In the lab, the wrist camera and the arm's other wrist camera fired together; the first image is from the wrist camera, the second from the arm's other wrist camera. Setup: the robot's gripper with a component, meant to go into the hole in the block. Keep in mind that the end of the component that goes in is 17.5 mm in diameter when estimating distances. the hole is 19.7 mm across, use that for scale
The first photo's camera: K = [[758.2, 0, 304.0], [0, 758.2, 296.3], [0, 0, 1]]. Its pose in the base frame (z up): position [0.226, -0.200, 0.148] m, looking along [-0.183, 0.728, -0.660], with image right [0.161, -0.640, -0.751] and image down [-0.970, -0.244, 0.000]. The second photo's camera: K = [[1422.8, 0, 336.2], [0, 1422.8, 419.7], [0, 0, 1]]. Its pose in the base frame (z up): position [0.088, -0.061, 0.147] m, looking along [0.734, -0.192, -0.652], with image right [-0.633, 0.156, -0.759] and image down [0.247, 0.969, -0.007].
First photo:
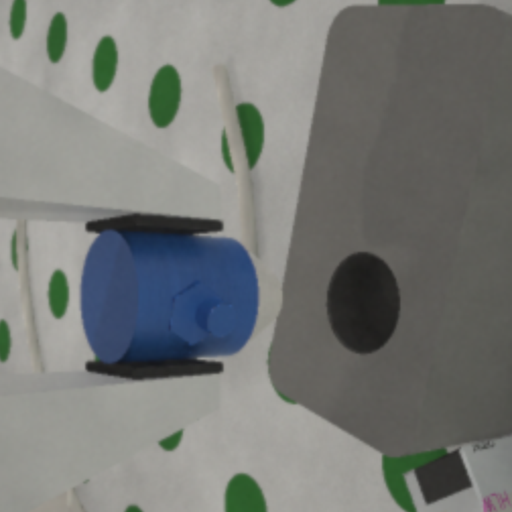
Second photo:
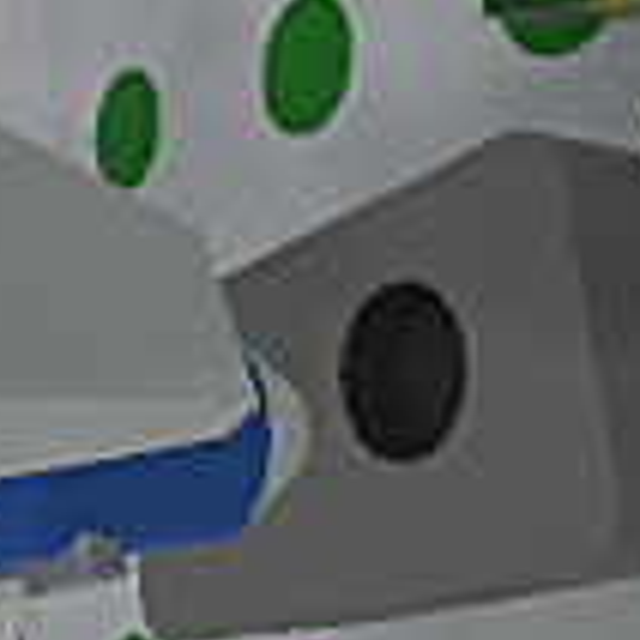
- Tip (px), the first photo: [265, 296]
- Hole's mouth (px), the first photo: [361, 303]
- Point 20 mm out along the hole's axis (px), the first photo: [285, 303]
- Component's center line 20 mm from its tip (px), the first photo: [174, 296]
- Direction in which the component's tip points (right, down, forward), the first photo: [0.77, 0.00, 0.64]
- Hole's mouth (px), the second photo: [399, 372]
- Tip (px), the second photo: [276, 432]
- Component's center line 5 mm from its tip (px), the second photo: [237, 433]
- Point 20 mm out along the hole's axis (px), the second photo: [257, 366]
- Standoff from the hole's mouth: 19.1 mm
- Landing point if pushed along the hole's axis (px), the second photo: [413, 432]
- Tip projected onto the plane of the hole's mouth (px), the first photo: [337, 296]
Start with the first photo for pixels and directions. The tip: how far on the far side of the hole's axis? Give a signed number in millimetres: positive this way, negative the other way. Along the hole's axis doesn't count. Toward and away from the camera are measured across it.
6.9
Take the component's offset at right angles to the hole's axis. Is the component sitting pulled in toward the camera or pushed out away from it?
Pushed out away from the camera, 6.9 mm.
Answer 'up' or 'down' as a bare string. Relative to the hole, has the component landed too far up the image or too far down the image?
up
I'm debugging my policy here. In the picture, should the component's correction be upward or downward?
Downward
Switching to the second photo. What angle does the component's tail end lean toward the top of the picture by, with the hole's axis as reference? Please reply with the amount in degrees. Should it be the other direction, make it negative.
-1
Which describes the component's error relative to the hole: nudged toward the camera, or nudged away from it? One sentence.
It's nudged toward the camera.
